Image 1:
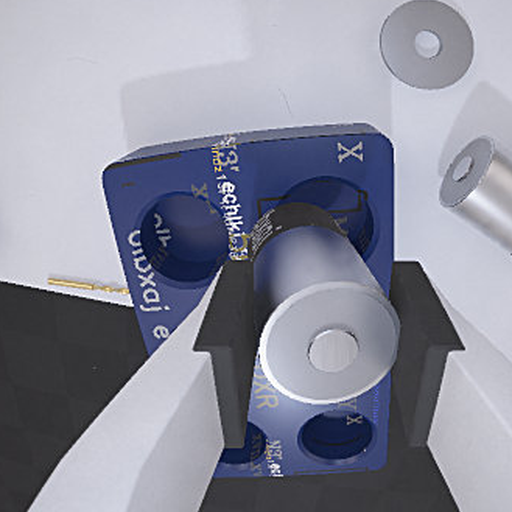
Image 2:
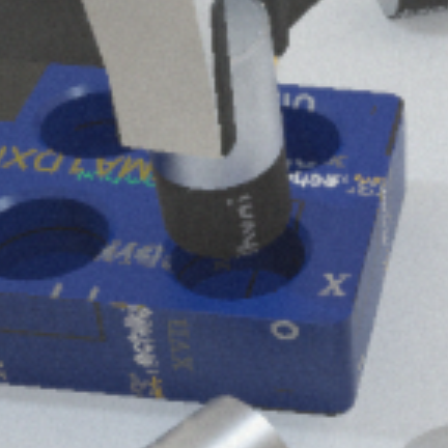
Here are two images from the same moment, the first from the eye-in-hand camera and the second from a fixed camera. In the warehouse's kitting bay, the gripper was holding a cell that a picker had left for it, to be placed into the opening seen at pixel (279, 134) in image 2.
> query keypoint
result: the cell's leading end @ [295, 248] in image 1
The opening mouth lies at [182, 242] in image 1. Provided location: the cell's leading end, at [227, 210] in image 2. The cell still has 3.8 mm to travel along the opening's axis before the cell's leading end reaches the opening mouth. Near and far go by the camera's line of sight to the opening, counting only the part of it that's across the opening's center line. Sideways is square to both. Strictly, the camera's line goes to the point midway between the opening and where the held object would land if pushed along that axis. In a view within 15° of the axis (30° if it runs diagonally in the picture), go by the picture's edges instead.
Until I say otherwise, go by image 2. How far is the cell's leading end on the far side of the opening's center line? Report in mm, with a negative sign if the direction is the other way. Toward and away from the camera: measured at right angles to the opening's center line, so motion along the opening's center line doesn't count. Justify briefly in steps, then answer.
Image 2: tip at [227, 210], opening at [279, 134]
Image 1: tip at [295, 248], opening at [182, 242]
Let g be the gap along the axis, d the offset away from image 2's camera, and s the offset to the right in image 2
s ≈ -15.3 mm
In image 2 it looks -18.6 mm out along the axis: 0.82 g + 0.58 d + 0.01 s = -18.6
In image 1 it looks 32.9 mm across the axis (right is positive): -0.53 d - 0.85 s = 32.9
Solving: g = 4.1 mm, d = -37.5 mm
Answer: -37.5
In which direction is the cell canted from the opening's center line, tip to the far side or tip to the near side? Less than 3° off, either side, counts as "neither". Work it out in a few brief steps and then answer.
If it were straight, the cell would be seen about 52° from end-on
It's seen about 44° from end-on
Its rear end leans 52 - 44 = 8° to the near side, so its tip points to the far side
Answer: Far side
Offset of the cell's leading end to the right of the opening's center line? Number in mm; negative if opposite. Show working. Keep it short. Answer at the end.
Tip at [227, 210], opening at [279, 134]
Gap along the axis ≈ 3.8 mm
Pushed straight in, it lands at [228, 222]
Its miss has a component of 57.7 px left
Scale that way ≈ 3.77 px/mm
Offset = 57.7 / 3.77 = 15.3 mm
Answer: -15.3
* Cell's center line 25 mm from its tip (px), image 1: [307, 279]
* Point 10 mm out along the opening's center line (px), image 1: [175, 253]
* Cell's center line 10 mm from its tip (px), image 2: [223, 183]
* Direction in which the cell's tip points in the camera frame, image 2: [-0.01, 0.66, 0.75]
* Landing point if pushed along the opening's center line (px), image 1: [295, 244]
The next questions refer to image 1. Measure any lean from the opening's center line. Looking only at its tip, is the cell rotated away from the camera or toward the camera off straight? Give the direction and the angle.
Away from the camera, 4°
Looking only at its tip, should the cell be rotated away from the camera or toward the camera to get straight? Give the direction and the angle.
Toward the camera, 4°
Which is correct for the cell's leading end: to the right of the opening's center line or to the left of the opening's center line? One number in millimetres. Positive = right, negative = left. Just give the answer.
38.0
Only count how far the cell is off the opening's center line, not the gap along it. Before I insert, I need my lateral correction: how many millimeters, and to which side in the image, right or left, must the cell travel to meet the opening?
38.0 mm, left
